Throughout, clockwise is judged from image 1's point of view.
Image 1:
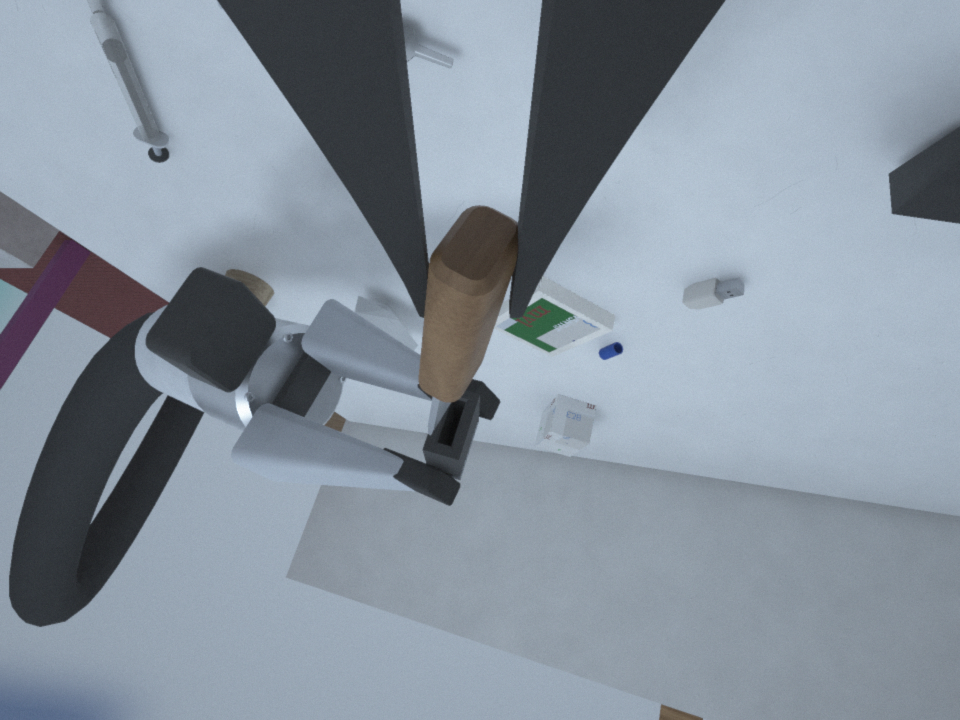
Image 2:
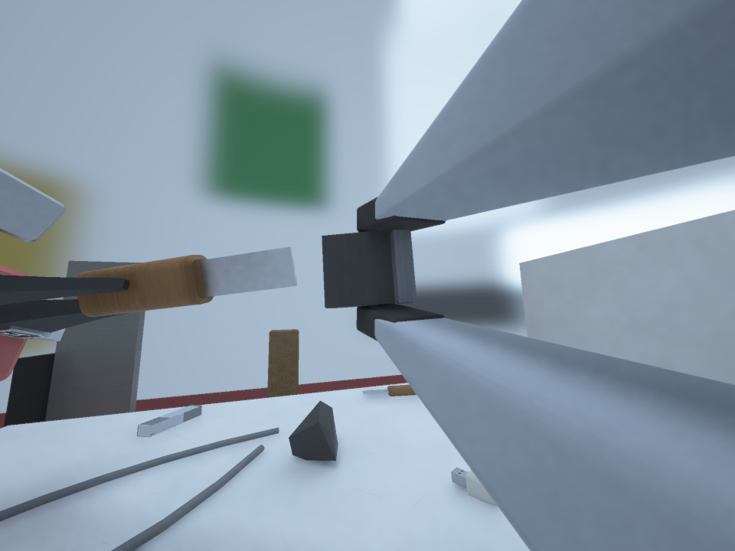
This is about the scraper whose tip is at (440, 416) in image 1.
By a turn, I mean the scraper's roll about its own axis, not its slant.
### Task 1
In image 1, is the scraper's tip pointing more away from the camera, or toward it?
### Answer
Away
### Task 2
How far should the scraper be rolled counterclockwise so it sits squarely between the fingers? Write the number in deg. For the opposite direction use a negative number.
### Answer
28.8
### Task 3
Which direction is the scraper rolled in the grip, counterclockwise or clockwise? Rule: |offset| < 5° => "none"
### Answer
Clockwise
